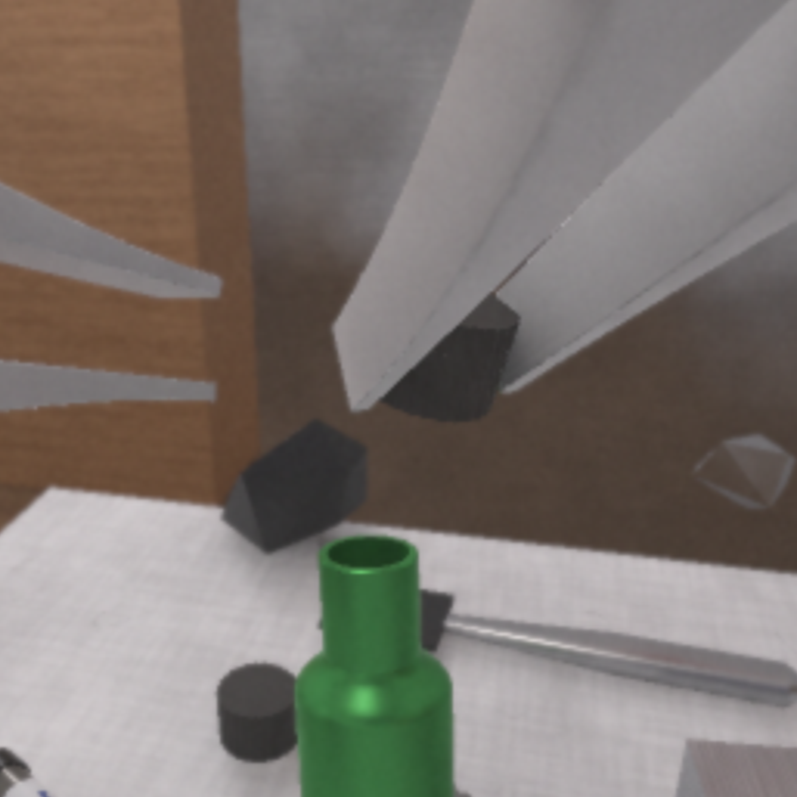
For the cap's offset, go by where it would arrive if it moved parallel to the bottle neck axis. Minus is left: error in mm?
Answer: 10 mm
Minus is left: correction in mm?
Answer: -10 mm
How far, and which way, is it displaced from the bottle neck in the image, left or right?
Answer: 10 mm right
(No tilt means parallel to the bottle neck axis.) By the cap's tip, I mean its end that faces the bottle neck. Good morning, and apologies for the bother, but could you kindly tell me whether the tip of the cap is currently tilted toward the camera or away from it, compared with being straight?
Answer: Away
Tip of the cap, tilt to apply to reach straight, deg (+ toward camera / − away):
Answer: 12°
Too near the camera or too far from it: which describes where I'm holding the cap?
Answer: Too far from it.
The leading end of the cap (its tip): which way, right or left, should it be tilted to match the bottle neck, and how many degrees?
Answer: Right, 15°
